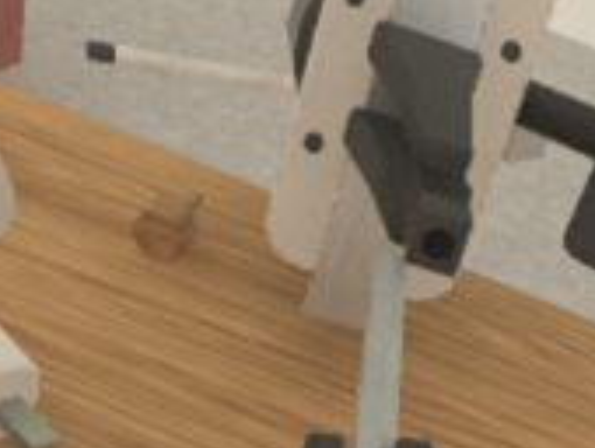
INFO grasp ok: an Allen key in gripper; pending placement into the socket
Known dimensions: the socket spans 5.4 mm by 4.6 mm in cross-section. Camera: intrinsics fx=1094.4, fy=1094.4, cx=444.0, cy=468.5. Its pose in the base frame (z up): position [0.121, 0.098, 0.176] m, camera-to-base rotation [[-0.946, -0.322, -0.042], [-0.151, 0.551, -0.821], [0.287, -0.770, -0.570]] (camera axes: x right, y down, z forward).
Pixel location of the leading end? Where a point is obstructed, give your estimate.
(388, 265)
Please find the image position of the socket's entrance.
(438, 244)
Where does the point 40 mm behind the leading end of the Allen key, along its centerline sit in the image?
(374, 432)
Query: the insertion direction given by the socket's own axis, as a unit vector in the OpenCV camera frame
[-0.03, -0.54, 0.84]
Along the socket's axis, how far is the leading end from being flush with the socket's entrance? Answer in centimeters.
0.30 cm
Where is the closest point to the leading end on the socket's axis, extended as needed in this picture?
(438, 252)
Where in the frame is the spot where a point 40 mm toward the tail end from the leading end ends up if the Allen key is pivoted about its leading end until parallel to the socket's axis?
(383, 403)
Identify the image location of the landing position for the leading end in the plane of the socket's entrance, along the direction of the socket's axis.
(389, 257)
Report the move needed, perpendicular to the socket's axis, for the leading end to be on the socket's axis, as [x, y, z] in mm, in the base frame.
[-6.1, -1.3, 3.8]
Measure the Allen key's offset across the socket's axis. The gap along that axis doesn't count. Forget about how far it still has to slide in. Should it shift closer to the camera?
Yes
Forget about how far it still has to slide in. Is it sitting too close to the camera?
No
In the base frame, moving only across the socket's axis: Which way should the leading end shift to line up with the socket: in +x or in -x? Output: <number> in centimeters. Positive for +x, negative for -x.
-0.61
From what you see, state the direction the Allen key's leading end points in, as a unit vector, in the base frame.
[0.17, -0.99, 0.03]
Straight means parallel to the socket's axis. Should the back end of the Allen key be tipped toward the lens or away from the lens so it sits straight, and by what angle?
Toward the lens, 6°
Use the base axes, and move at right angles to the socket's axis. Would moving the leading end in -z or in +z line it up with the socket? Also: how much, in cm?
+z, 0.38 cm
